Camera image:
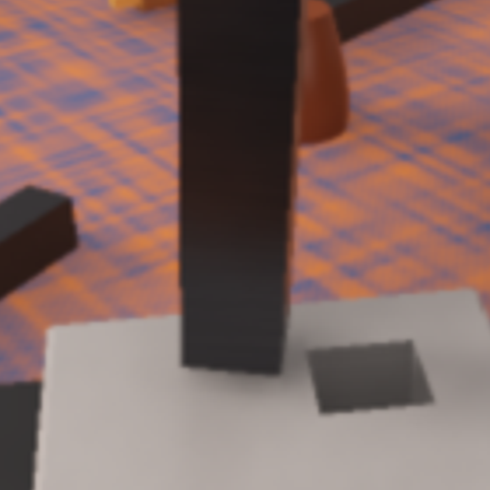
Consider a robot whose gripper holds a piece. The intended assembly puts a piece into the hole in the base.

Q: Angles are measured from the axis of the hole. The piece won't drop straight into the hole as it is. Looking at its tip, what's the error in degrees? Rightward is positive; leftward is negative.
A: -5°
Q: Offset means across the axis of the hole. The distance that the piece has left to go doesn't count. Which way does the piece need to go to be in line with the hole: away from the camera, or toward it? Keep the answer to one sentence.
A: It needs to go toward the camera.
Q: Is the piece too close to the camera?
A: No.
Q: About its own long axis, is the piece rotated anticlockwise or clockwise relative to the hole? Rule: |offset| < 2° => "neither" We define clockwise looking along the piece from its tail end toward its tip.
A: Clockwise
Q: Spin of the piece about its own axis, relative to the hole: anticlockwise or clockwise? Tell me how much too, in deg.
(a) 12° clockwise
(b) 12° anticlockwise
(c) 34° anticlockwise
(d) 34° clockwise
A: a
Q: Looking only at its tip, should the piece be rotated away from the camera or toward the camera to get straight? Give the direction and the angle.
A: Toward the camera, 2°
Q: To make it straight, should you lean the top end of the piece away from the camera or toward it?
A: away
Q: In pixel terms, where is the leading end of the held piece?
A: [236, 342]
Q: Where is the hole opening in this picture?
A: [368, 376]
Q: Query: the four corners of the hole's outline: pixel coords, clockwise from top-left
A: [304, 349], [413, 339], [436, 404], [319, 415]
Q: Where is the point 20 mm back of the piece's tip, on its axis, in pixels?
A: [241, 166]
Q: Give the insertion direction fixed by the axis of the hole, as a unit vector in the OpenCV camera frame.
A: [0.03, 0.81, 0.58]
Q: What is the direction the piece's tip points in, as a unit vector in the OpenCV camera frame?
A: [-0.05, 0.79, 0.61]
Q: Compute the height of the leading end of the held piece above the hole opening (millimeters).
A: 2.0
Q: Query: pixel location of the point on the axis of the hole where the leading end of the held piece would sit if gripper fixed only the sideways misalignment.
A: [368, 359]
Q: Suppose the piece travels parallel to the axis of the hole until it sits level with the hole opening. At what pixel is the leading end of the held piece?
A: [237, 358]
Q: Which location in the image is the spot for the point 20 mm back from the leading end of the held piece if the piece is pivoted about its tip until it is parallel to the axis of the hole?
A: [223, 162]
